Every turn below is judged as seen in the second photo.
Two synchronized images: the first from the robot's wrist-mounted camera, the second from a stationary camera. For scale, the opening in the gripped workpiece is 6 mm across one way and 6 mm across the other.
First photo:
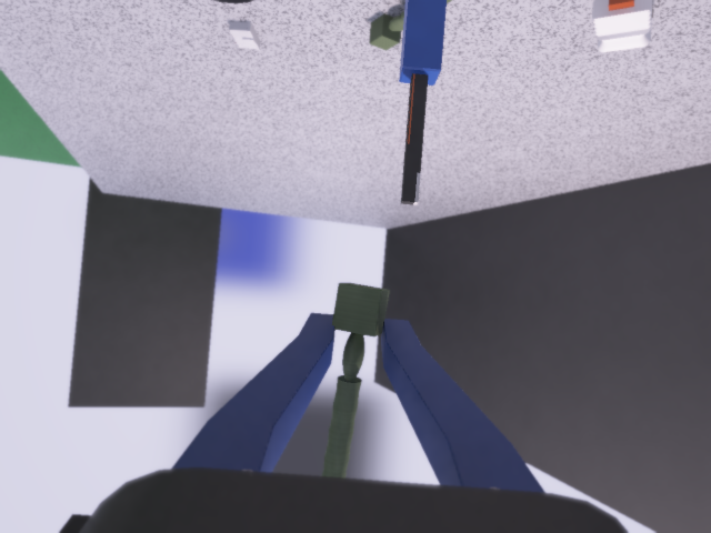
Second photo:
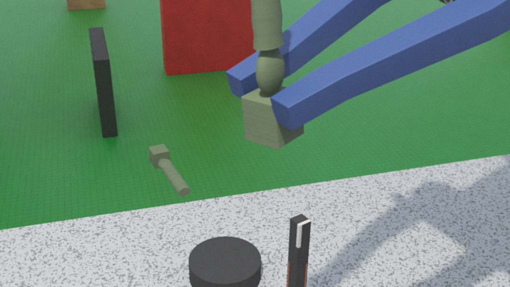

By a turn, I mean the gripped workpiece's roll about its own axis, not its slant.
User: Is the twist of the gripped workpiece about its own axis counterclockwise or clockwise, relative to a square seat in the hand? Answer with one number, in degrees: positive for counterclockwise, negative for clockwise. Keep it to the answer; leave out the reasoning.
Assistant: 14
